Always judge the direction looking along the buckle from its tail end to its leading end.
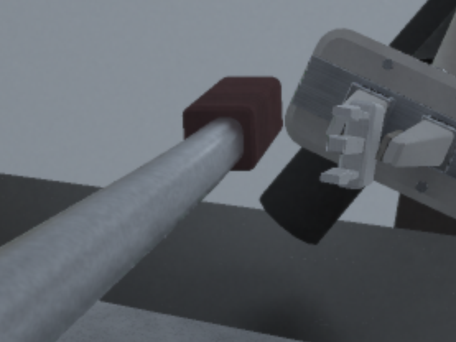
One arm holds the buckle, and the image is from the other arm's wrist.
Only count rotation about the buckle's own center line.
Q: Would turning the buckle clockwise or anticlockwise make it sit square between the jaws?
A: anticlockwise
